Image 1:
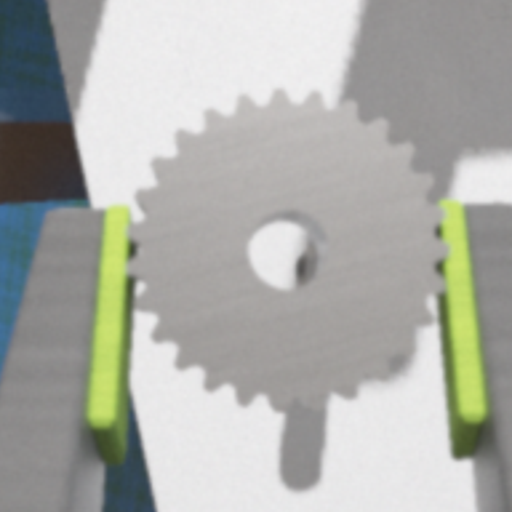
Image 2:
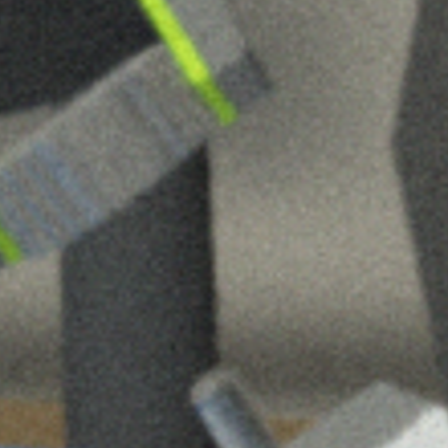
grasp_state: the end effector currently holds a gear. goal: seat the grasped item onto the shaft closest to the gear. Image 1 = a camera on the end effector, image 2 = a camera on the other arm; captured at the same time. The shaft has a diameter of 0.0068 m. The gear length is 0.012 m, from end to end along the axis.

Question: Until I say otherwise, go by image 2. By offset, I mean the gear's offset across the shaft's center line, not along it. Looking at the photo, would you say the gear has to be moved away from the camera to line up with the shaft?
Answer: Yes
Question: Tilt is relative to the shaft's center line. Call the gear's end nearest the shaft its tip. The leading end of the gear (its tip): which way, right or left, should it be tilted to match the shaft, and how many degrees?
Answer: Left, 4.5°
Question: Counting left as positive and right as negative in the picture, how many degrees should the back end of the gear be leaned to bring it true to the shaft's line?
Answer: -4.5°
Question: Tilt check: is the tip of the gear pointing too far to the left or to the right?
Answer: right
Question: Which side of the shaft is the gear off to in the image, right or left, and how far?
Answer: Right, 4.1 mm
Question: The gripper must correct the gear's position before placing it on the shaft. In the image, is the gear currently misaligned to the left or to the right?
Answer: To the right
